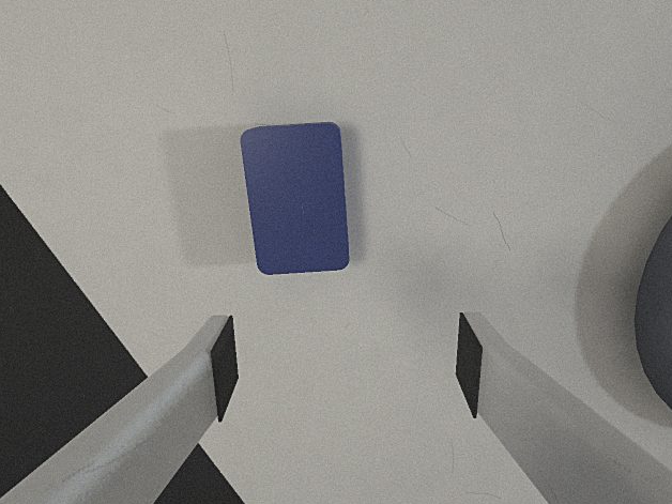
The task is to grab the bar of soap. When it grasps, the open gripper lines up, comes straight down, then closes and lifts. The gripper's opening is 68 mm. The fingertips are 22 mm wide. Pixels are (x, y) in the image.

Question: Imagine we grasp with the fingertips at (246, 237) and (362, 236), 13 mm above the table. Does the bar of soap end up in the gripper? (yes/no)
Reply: yes
